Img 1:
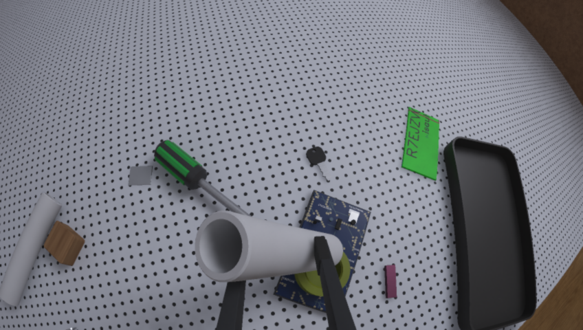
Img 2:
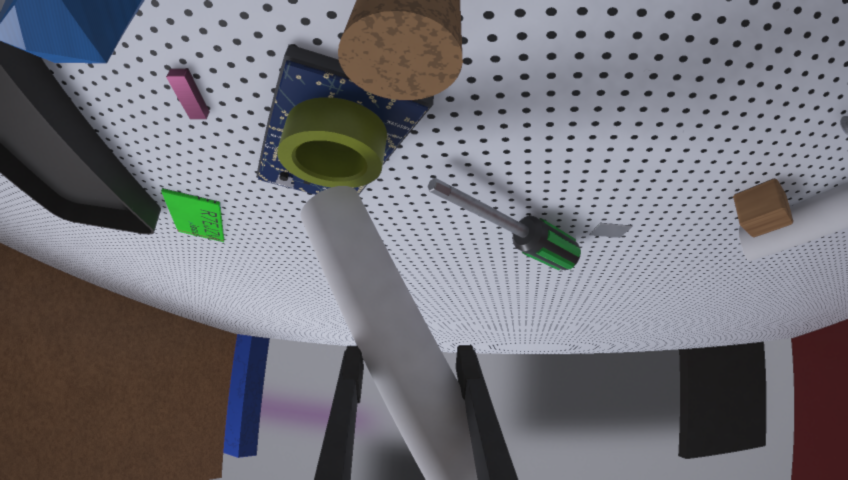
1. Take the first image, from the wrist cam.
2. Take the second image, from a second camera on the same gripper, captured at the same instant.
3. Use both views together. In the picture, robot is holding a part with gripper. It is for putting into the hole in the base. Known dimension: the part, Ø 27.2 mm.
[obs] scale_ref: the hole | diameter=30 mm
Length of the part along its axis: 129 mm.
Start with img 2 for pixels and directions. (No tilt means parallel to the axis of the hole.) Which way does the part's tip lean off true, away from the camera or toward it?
Away
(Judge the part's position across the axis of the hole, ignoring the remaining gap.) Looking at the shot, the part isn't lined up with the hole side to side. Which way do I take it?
Left
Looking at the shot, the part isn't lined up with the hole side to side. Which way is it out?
Right
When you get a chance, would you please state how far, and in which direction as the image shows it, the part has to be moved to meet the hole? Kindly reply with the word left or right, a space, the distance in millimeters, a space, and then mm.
left 4.1 mm
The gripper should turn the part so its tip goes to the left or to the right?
So the tip goes to the right.
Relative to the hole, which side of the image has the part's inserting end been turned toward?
Left
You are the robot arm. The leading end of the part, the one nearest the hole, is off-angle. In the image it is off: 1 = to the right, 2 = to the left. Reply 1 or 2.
2
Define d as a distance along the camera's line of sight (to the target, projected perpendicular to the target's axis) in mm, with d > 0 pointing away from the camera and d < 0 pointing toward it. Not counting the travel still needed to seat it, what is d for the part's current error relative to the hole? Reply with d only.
13.1
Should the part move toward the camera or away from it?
toward
